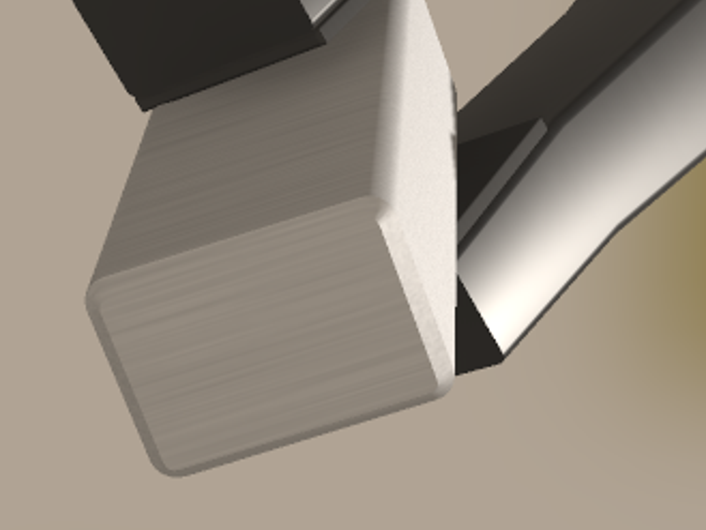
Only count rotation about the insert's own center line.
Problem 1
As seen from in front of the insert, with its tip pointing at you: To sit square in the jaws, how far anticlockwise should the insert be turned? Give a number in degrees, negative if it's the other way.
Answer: 10
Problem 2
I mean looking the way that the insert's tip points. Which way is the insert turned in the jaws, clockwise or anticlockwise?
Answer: Anticlockwise
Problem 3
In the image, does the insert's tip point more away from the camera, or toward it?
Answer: Toward
